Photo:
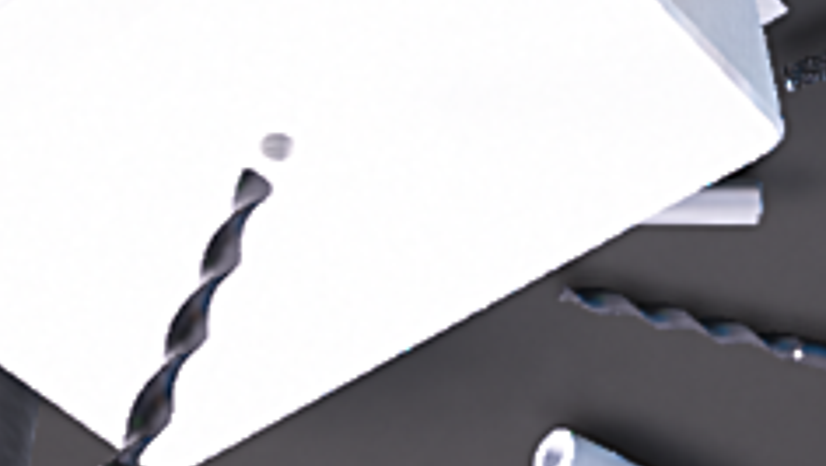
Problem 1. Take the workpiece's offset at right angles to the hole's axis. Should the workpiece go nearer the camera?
No
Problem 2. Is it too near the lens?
Yes
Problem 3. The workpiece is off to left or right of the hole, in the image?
Left
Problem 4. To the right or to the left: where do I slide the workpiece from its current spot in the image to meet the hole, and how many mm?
To the right, 1.4 mm
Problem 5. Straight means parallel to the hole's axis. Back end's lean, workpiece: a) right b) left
b
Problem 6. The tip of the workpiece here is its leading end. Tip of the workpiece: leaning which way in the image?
Right
